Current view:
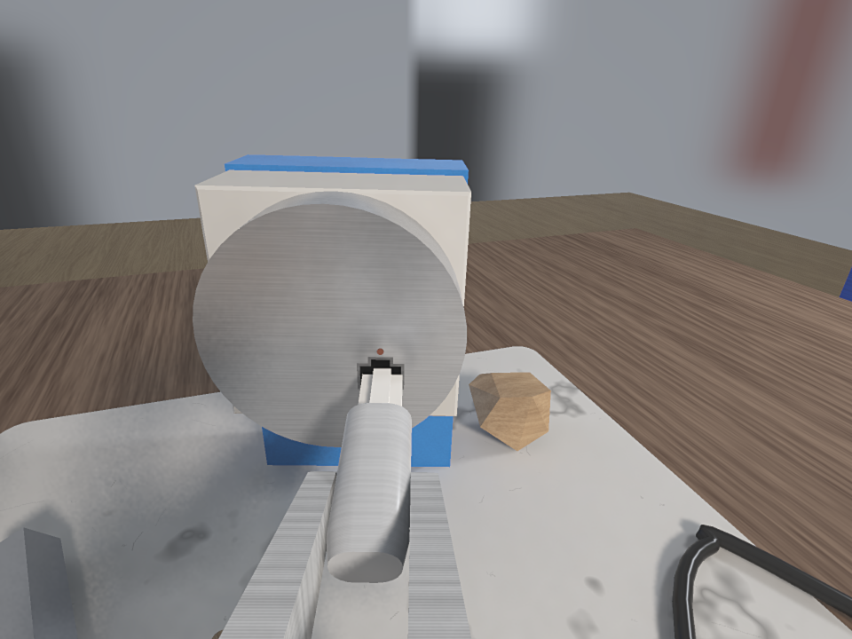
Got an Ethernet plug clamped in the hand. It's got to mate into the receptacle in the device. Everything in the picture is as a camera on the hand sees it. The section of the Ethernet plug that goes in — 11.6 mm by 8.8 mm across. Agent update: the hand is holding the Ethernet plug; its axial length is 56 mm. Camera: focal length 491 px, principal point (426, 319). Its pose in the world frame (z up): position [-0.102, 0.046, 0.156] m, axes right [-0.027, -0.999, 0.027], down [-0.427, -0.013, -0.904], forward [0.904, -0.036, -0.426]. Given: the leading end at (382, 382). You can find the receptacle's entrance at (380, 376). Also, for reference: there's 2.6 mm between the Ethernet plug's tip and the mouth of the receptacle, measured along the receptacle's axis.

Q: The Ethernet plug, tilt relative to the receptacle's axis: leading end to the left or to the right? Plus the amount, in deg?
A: 1 degree left

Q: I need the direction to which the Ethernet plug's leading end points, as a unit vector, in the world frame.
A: [0.99, -0.01, 0.15]

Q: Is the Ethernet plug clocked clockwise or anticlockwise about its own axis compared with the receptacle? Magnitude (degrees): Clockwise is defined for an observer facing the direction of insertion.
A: 0 degrees

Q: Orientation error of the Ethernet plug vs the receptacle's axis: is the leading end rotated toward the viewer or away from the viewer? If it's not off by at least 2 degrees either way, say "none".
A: toward

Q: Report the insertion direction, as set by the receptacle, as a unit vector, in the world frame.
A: [1.00, -0.01, 0.00]

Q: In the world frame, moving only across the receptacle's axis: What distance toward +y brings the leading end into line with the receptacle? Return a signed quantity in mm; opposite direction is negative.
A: 1

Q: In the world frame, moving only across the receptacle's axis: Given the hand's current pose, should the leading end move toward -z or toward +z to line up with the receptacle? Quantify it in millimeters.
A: 0 mm
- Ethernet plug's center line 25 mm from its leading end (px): (376, 448)
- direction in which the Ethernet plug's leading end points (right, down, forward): [-0.01, -0.56, 0.83]
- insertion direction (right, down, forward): [-0.02, -0.43, 0.90]
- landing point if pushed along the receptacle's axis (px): (383, 377)
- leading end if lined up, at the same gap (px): (380, 381)
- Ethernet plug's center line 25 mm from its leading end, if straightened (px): (376, 437)
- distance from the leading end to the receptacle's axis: 1 mm
